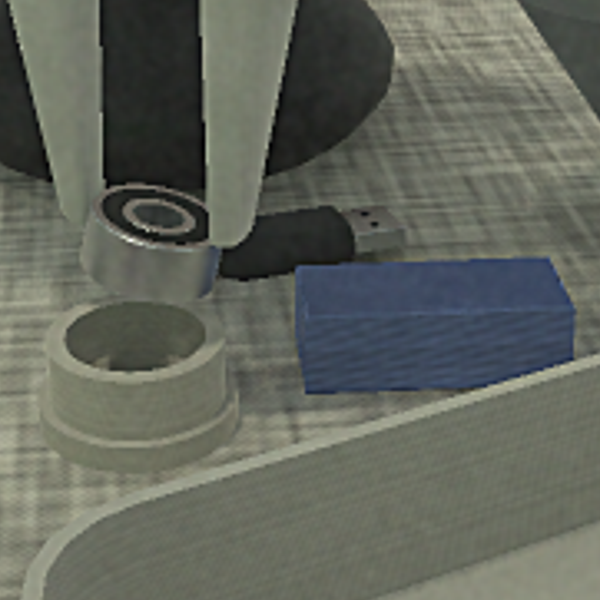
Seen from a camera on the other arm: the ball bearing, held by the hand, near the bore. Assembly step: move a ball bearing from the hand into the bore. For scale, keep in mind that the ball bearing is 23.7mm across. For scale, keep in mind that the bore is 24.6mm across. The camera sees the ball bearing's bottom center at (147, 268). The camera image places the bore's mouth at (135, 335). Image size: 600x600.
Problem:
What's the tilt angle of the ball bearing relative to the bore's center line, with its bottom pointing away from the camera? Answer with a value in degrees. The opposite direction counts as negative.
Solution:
1
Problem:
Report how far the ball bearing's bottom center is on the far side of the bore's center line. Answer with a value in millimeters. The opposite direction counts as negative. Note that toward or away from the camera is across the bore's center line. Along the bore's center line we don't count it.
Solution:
4.5
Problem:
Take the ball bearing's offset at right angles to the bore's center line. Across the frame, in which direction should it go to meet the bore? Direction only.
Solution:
left
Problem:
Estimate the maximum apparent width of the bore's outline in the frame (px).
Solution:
142 px
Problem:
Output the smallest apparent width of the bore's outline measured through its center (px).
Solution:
71 px
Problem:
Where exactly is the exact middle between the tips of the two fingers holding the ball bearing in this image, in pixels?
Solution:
(155, 229)
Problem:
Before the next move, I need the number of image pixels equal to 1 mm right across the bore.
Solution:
5.8
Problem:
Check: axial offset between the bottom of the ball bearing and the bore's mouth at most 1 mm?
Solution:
no
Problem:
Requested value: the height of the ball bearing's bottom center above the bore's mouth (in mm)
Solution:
10.6 mm
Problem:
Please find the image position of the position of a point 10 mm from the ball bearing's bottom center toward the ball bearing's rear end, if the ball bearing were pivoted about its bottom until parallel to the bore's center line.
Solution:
(145, 215)
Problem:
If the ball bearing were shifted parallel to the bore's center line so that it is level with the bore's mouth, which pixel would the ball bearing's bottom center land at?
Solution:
(149, 321)
